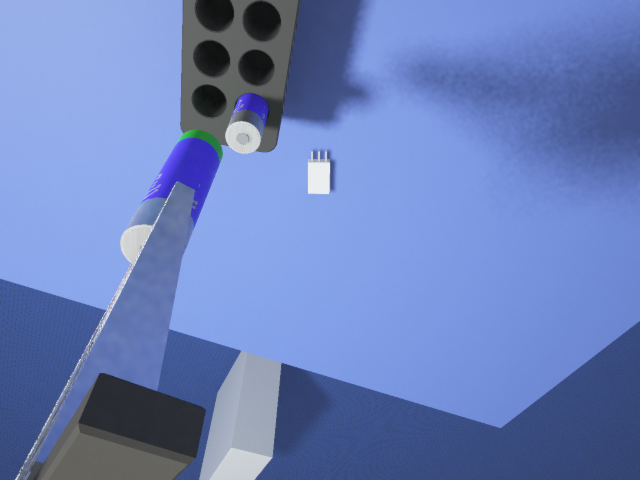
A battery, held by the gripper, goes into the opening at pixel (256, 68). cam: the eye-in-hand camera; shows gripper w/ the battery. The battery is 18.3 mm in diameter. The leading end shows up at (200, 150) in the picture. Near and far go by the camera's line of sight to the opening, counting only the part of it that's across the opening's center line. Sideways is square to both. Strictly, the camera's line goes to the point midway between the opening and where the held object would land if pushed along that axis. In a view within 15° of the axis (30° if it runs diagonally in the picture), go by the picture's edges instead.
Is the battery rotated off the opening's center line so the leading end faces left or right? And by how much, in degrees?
0.9 deg right
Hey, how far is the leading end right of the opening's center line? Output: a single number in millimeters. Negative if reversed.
-10
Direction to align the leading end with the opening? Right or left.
right
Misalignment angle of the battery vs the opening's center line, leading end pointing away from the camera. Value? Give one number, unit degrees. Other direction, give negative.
+0.2
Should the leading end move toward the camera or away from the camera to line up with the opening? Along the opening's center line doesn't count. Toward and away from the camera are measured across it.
toward
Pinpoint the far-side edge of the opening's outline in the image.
(250, 84)
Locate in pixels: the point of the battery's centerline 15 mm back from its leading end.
(191, 168)
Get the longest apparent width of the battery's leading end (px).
47
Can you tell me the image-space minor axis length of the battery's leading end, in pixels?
39
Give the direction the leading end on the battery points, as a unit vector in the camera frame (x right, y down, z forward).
[0.03, -0.61, 0.79]
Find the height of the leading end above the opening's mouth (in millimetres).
88
